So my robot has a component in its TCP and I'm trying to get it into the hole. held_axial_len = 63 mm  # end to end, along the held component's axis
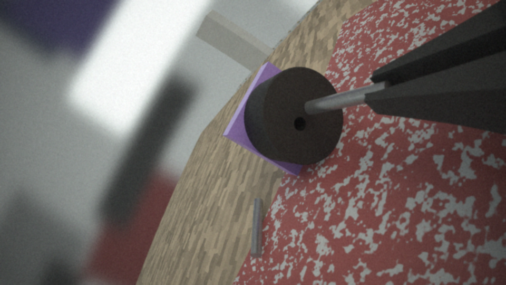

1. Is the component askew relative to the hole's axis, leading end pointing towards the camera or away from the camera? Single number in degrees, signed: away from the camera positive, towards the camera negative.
-8

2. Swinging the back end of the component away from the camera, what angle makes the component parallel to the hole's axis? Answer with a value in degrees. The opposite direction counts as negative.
-8

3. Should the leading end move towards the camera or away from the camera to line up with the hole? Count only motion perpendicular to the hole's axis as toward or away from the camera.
towards

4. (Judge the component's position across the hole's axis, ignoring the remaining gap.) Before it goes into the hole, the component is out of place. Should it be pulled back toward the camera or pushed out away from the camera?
Pulled back

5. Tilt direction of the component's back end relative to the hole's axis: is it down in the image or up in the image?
up
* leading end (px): (309, 108)
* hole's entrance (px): (299, 123)
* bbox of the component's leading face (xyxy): [304, 101, 314, 114]
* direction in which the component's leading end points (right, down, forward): [-0.47, 0.05, 0.88]
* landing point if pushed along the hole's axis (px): (303, 109)
